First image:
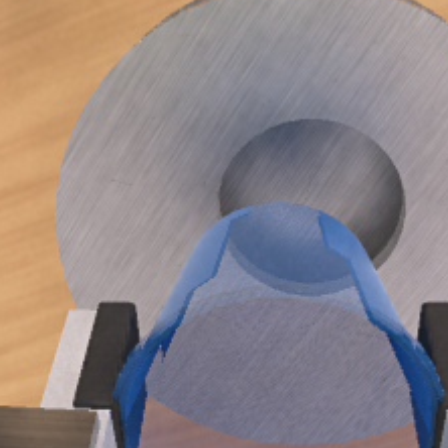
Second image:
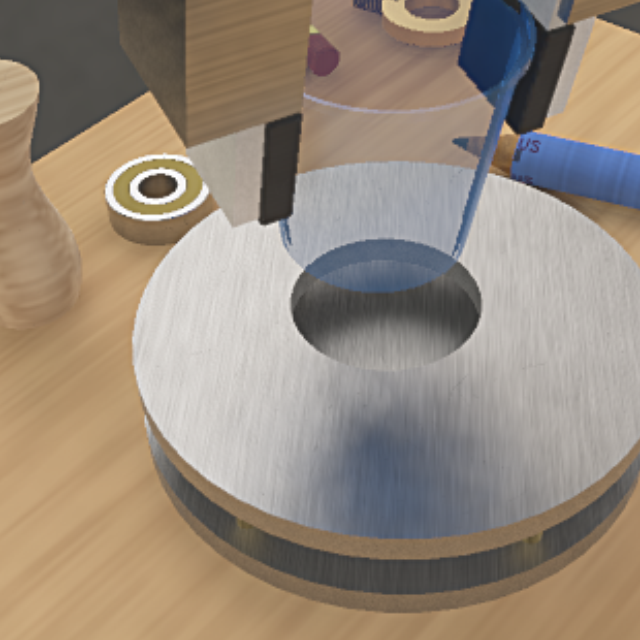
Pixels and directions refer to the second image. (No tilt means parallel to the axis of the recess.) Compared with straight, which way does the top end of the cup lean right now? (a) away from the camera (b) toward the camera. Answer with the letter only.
b

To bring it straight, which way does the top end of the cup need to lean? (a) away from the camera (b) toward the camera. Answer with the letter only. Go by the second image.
a

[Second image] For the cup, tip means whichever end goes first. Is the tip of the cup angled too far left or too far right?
Too far left

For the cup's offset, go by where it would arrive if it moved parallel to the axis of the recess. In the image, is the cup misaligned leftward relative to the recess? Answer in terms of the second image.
Yes

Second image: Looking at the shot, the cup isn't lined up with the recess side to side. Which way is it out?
Left

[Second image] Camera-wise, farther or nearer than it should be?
Nearer
